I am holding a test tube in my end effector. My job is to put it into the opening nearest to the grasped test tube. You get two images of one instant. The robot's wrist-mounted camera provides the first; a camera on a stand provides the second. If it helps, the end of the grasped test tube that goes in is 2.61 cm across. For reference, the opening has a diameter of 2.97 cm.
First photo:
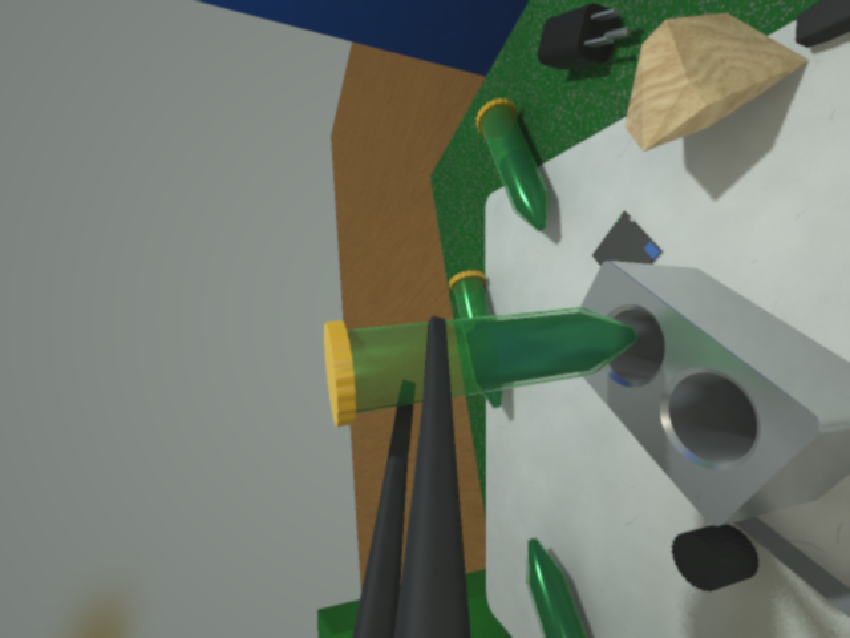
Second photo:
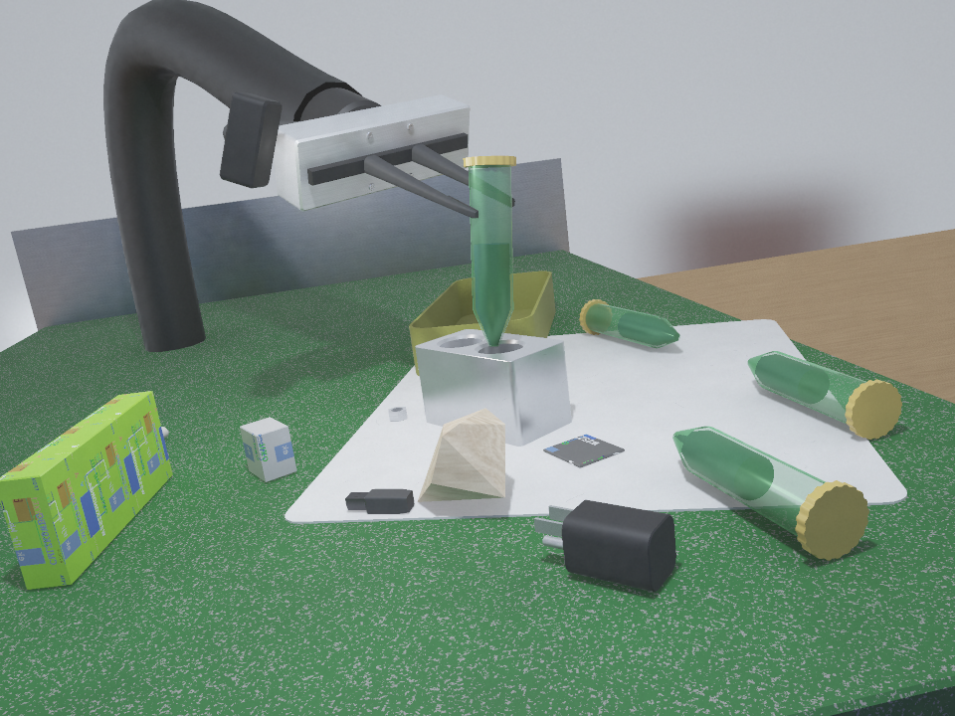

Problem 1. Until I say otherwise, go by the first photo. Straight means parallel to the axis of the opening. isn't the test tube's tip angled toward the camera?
yes

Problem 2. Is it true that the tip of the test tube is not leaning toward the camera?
No

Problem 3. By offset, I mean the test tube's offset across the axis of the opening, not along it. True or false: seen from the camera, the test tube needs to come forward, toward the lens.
False

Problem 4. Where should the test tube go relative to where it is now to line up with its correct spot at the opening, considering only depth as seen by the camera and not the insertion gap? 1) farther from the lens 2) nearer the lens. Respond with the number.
1

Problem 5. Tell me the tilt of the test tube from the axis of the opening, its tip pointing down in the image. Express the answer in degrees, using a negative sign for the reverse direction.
-6

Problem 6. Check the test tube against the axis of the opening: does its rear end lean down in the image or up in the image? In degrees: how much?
Down, 6 deg
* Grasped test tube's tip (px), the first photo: [631, 335]
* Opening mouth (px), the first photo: [628, 345]
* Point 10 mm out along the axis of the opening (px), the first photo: [609, 346]
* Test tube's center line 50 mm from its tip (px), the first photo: [520, 349]
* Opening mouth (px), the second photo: [500, 346]
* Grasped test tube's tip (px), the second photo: [494, 345]
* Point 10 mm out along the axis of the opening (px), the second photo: [498, 331]
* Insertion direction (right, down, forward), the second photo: [0.12, 0.96, 0.26]
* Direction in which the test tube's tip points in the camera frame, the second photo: [0.03, 0.98, 0.18]
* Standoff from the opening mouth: 1.9 mm
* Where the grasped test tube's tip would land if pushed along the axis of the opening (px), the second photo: [494, 348]
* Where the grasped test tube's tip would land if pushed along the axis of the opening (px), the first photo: [634, 335]

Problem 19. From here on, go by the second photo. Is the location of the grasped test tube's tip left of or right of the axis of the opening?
Left
